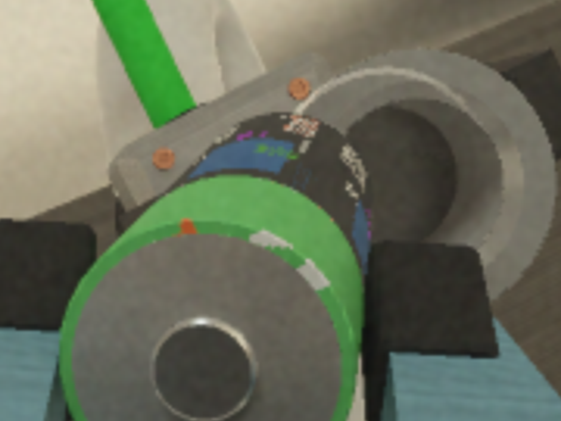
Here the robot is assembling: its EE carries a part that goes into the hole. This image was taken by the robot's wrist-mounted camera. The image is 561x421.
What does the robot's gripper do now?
Swing the part's rear end 6° to the right and 7° toward the top of the picture, pivoting on its tip. Shift the part 17 mm to the right and 2 mm toward the top of the picture. Then slide it straight in.

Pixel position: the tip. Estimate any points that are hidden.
(281, 203)

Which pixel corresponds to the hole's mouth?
(417, 187)

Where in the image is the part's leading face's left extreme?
(191, 201)

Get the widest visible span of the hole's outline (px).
180

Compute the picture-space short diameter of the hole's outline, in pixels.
176

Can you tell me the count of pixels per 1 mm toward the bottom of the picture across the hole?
8.3

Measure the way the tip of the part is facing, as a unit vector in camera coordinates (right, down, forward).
[0.16, -0.22, 0.96]

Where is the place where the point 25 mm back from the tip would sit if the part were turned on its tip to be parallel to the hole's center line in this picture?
(288, 213)

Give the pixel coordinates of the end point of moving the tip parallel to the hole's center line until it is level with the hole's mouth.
(279, 199)

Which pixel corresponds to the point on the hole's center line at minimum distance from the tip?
(427, 190)
